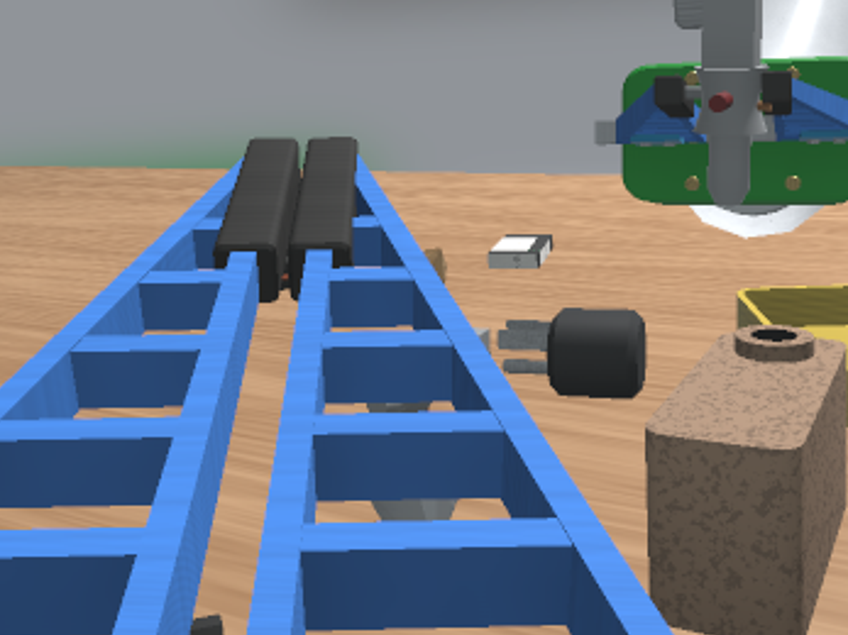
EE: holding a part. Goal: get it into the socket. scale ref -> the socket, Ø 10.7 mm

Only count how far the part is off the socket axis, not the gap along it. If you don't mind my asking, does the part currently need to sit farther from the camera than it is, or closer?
closer
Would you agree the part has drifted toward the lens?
No
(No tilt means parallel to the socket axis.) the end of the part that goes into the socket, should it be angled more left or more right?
right
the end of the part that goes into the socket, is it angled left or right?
left
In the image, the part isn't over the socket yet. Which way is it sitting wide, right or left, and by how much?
Left, 10.6 mm
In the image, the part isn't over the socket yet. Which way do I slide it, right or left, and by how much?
Right, 10.6 mm
